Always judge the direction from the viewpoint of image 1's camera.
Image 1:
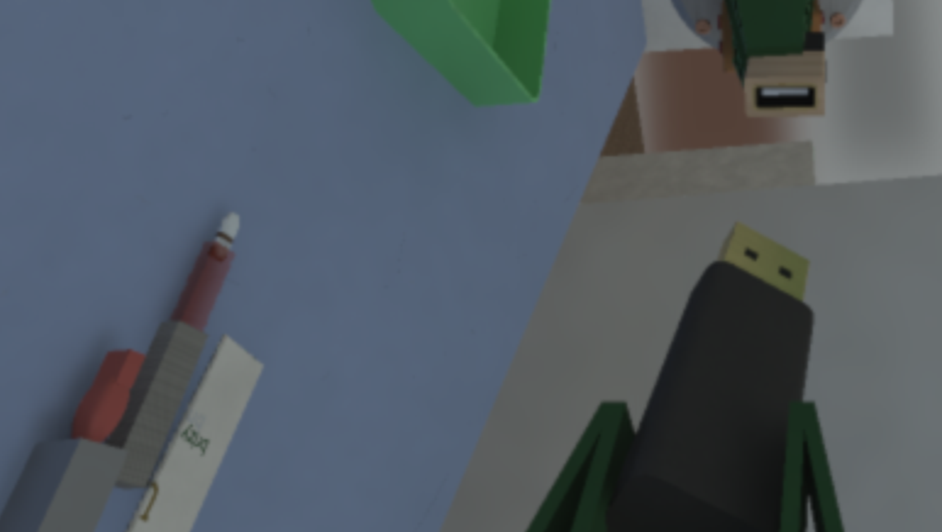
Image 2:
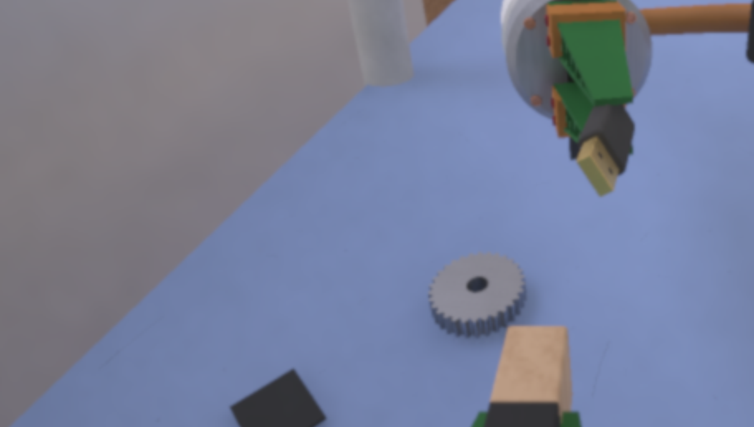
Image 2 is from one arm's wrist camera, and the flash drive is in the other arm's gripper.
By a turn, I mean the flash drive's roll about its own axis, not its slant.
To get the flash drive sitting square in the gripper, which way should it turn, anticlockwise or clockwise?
Anticlockwise

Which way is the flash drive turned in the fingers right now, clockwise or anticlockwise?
Clockwise
